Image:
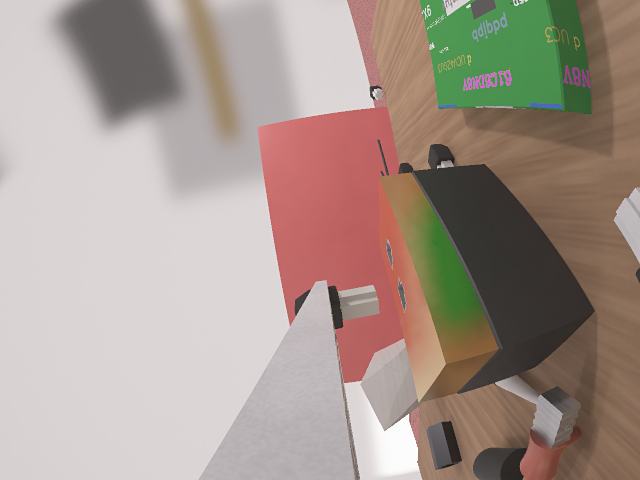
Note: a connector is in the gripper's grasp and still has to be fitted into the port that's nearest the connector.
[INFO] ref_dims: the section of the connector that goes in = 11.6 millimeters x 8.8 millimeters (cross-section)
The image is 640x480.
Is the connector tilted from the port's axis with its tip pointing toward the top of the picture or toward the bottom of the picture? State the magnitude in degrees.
up, 2.1°
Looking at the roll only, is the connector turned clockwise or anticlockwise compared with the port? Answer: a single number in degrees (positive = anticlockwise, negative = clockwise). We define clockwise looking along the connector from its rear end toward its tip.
23.5
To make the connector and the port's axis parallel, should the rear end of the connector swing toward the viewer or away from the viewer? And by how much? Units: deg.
away, 3.3°
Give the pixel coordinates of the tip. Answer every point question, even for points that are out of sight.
x=375, y=299
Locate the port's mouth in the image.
x=401, y=295
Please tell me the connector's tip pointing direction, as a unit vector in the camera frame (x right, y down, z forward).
[0.99, -0.17, 0.00]
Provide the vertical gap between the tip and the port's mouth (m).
0.0113 m
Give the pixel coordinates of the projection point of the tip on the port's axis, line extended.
x=375, y=299
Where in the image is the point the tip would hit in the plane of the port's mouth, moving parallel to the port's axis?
x=402, y=294
